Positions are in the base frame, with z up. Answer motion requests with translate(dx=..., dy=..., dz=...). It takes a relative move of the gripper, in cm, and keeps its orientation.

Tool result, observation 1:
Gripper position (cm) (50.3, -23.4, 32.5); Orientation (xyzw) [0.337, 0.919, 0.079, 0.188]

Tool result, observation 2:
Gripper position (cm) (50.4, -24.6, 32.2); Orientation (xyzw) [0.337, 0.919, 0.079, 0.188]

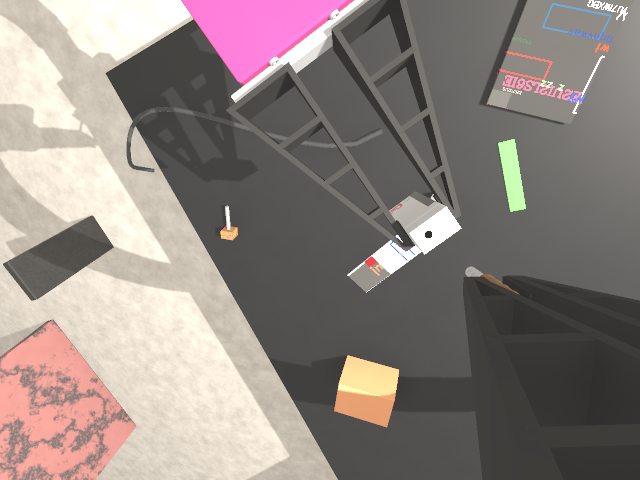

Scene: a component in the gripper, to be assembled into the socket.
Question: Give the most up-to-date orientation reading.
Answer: [0.337, 0.919, 0.079, 0.188]
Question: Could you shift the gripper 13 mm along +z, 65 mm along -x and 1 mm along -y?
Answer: translate(dx=-6.5, dy=-0.1, dz=1.3)
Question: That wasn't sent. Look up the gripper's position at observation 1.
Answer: (50.3, -23.4, 32.5)
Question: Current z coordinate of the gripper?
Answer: 32.2 cm
